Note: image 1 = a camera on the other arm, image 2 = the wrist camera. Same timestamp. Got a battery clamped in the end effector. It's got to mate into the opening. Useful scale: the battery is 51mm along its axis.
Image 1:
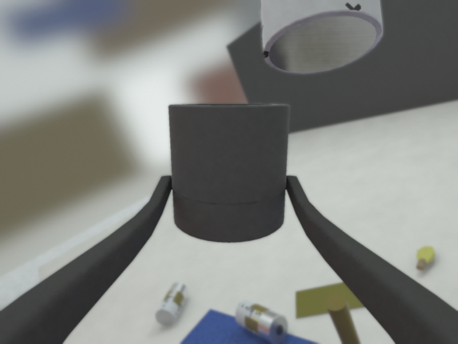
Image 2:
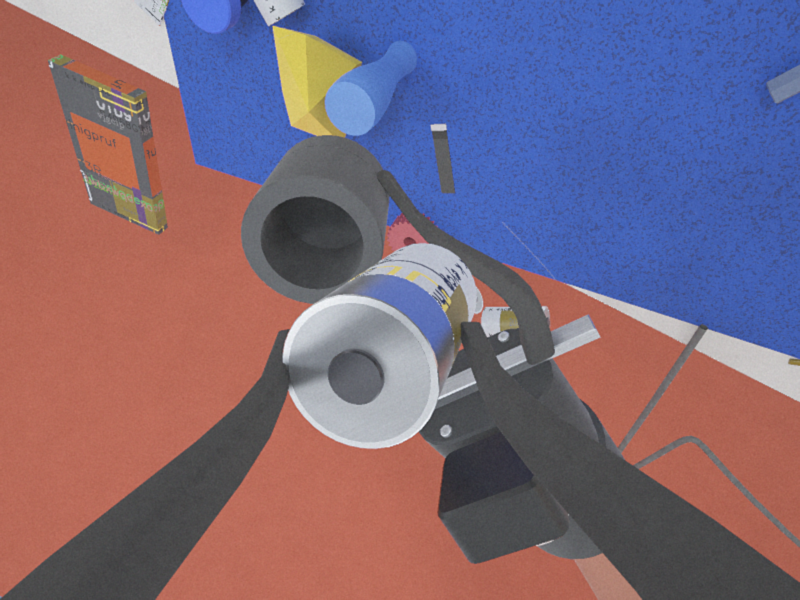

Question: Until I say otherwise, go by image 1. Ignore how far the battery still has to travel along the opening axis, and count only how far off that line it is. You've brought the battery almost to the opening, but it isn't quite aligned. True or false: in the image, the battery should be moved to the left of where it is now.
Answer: True
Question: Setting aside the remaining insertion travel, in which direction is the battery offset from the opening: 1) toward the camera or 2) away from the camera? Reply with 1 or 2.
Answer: 1
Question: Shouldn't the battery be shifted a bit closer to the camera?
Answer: No
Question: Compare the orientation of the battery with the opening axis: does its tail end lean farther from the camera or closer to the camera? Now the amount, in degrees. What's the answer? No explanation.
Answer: farther, 21°
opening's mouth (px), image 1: (229, 104)
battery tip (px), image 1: (319, 49)
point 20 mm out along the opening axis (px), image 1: (229, 35)
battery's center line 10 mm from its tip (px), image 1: (316, 9)
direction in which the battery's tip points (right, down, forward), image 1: [0.04, 0.99, -0.12]
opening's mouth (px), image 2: (312, 245)
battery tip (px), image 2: (424, 295)
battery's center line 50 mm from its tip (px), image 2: (357, 375)
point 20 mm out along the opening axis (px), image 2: (297, 284)
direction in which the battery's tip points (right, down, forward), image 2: [0.25, -0.26, 0.93]
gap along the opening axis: 12.8 mm
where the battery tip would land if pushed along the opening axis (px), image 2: (423, 270)
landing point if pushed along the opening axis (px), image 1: (315, 106)
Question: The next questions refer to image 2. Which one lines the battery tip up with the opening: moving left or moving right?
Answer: left
